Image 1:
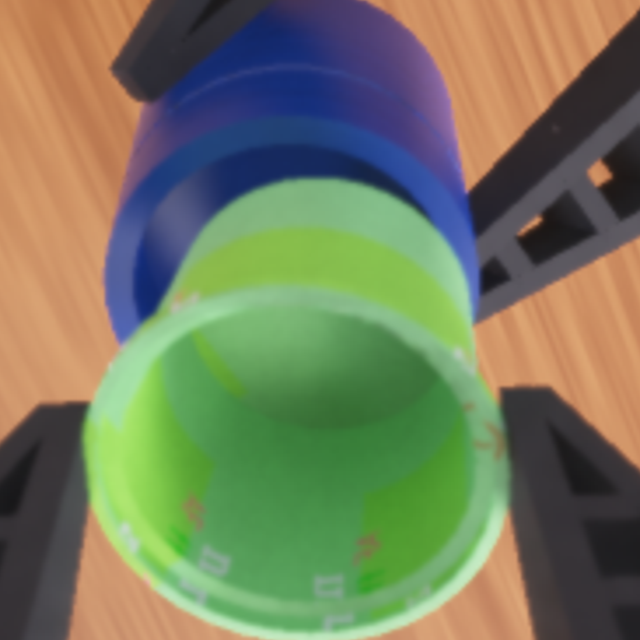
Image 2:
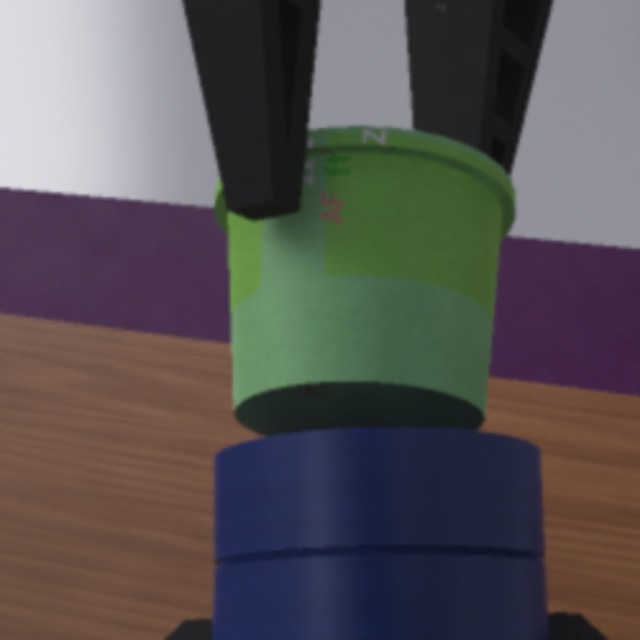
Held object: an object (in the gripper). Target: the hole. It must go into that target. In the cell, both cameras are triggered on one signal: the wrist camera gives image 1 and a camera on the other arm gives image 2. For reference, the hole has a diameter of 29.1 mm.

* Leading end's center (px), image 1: (323, 310)
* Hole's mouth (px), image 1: (291, 289)
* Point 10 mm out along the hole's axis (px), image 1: (288, 346)
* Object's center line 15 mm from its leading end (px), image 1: (306, 404)
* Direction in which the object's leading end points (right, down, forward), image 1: [0.10, -0.45, 0.89]
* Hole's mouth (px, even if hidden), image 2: (376, 458)
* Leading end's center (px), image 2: (359, 419)
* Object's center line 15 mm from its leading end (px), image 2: (362, 285)
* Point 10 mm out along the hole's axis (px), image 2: (374, 367)
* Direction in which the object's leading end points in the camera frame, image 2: [-0.03, 0.97, -0.24]
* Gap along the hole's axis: 4 mm
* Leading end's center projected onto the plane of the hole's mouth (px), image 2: (359, 455)
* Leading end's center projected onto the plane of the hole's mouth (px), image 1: (323, 289)
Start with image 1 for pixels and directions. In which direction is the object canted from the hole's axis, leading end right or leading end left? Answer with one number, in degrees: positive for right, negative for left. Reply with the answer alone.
5.0
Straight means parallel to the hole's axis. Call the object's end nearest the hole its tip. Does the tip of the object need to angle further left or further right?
Further left
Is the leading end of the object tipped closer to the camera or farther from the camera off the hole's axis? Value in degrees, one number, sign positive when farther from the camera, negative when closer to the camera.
-0.6
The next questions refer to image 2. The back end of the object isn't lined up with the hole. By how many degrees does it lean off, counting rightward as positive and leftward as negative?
+2.5°
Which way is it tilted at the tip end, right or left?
left
